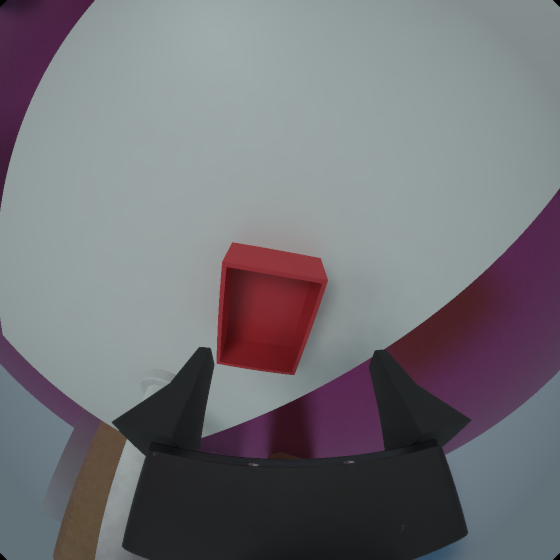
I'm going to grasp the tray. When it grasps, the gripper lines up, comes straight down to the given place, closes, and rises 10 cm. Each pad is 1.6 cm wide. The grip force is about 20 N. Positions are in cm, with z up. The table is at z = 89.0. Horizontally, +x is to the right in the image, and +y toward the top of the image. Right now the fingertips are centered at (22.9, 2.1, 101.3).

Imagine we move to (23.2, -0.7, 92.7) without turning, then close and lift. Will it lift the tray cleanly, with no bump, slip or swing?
Yes

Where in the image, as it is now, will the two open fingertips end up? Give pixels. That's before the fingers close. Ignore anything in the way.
(241, 309) and (342, 311)

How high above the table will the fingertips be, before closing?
3.7 cm
